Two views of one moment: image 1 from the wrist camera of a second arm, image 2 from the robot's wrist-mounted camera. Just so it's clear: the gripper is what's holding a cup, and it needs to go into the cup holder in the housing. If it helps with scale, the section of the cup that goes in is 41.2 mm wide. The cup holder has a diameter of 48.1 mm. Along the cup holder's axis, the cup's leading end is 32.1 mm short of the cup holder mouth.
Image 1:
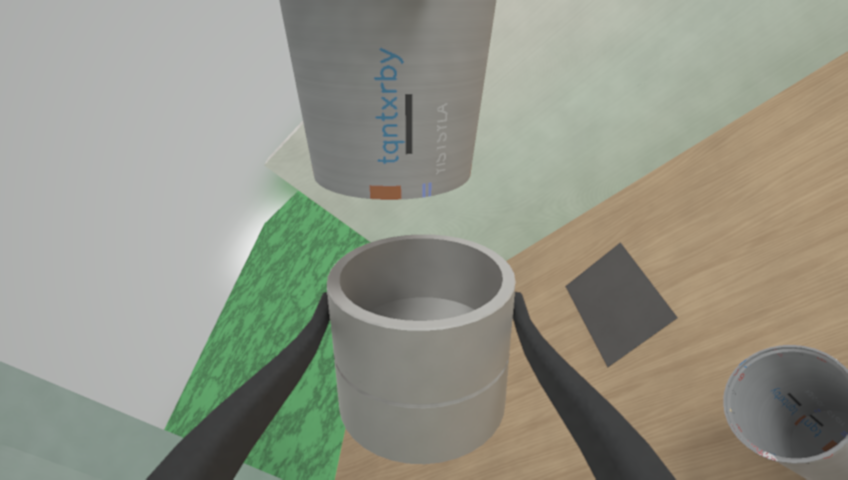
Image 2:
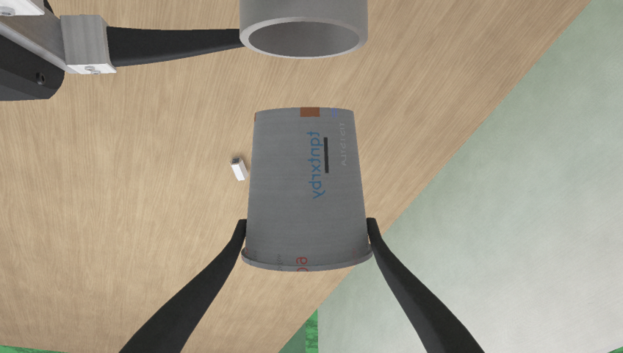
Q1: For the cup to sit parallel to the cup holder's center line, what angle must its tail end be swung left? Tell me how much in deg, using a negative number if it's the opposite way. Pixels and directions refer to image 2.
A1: 1
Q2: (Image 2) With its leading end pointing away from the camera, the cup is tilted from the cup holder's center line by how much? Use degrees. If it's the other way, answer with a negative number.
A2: -1
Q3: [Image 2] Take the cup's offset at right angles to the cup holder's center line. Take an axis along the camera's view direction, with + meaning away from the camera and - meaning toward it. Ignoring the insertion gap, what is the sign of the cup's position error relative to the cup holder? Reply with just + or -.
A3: -
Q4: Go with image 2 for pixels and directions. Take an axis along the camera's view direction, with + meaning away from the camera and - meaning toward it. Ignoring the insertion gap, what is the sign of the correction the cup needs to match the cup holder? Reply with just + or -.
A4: +
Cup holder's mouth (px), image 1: (421, 273)
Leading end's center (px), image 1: (393, 172)
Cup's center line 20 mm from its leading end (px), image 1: (391, 95)
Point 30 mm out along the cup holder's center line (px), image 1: (420, 177)
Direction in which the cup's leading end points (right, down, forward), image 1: [-0.01, 0.91, 0.42]
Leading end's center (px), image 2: (304, 113)
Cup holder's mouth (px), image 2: (304, 41)
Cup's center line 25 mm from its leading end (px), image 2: (305, 173)
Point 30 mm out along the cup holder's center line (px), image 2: (305, 110)
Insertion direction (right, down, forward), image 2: [-0.01, -1.00, -0.03]
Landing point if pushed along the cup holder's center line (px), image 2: (303, 36)
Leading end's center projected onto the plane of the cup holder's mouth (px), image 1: (396, 276)
